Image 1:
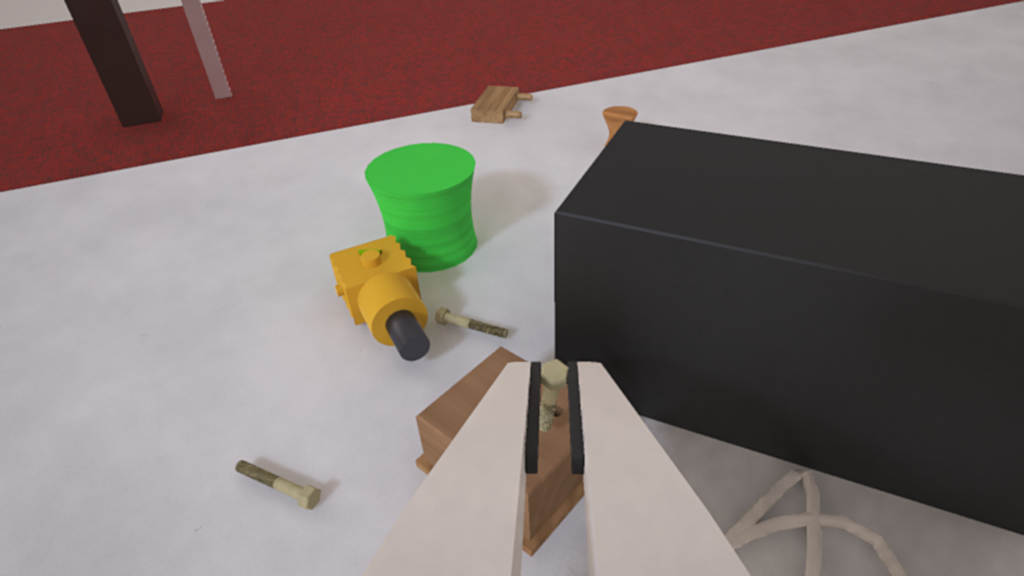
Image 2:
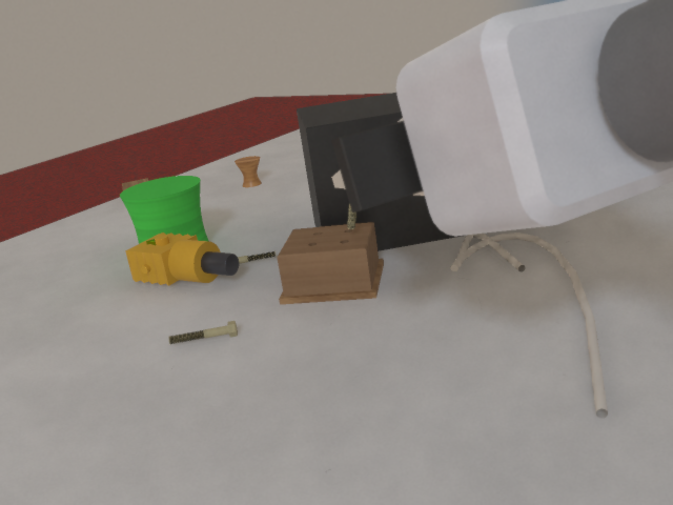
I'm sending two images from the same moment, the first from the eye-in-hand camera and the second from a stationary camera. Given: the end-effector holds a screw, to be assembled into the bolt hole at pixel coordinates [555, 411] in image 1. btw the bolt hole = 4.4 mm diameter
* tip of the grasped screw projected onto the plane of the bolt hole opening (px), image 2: (352, 237)
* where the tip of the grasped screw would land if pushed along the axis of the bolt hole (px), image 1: (544, 436)
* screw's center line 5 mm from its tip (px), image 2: (352, 218)
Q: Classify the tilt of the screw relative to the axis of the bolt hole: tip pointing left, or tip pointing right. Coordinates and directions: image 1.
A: left
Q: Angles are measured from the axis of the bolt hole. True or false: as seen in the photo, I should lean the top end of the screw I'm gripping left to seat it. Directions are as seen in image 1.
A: True
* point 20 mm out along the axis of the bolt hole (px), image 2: (343, 193)
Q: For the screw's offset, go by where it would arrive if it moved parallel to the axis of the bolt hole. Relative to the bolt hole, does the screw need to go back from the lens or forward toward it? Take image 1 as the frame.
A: Back from the lens, 9.2 mm.
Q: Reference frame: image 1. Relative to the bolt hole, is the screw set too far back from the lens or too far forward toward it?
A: Too far forward toward the lens, 9.2 mm.
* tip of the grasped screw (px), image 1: (544, 425)
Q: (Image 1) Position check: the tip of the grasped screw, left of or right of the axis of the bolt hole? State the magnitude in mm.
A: left, 3.2 mm
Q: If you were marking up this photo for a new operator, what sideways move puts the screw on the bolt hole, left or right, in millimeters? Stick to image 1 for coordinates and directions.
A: Right, 3.2 mm
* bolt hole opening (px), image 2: (348, 231)
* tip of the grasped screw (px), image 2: (351, 227)
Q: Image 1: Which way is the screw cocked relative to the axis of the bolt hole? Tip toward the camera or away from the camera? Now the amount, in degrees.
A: away, 14.6°
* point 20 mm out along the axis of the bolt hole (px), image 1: (555, 362)
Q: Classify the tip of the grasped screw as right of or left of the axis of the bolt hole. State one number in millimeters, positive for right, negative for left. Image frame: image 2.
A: 1.6
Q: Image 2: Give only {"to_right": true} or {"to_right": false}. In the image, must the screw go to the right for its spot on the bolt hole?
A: {"to_right": false}
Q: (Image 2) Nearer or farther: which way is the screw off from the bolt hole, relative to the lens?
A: Nearer
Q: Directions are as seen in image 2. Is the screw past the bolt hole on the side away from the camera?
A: No
